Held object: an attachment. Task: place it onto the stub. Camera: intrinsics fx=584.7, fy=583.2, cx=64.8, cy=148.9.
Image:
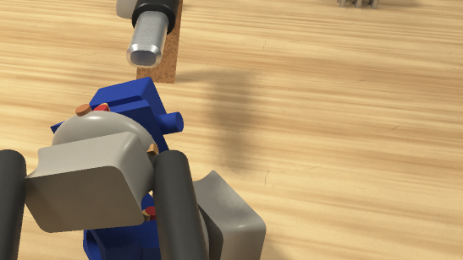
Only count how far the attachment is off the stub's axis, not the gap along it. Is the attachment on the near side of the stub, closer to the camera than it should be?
No

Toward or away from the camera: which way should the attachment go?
Toward the camera

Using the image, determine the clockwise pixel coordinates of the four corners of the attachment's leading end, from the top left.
(97, 88), (150, 75), (169, 117), (116, 128)

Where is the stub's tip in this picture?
(143, 58)

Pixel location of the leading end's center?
(132, 103)

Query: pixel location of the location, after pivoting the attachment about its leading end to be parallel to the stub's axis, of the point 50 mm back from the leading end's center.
(112, 179)

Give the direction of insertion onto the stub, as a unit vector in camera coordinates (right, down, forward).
[0.22, -0.52, 0.83]

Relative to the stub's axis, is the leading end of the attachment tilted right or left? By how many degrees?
right, 9°

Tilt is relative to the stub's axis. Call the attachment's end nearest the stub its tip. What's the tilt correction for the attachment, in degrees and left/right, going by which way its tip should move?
9° left

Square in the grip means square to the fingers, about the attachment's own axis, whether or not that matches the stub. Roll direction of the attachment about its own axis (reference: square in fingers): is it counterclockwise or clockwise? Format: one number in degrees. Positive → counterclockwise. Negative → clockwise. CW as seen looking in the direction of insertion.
26

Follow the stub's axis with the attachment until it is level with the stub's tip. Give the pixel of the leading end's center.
(142, 67)

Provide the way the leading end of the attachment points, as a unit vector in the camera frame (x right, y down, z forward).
[0.38, -0.58, 0.72]

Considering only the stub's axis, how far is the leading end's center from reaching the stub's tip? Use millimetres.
33 mm

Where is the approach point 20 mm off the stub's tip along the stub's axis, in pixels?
(137, 78)

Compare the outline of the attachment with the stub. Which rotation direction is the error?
Counterclockwise

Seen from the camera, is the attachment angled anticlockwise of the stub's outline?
Yes

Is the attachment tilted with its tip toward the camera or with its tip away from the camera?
It's tilted 8° with its tip toward the camera.
